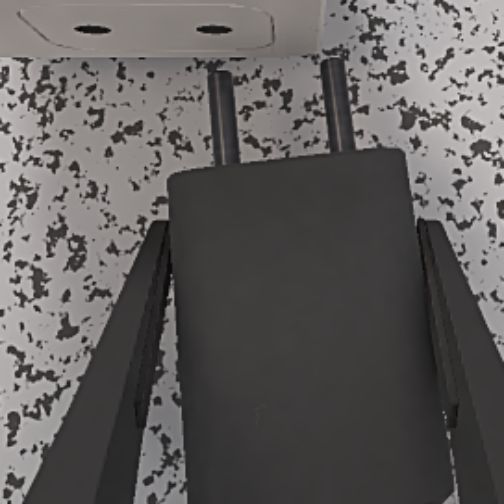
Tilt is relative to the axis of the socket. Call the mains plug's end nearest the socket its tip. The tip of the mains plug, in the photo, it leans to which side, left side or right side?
left
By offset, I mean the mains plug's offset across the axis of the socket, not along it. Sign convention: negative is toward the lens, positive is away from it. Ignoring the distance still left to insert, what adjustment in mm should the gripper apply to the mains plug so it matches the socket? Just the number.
-11.0
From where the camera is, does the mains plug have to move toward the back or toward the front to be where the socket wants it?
front
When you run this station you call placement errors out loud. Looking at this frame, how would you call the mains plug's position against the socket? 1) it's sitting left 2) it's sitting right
2
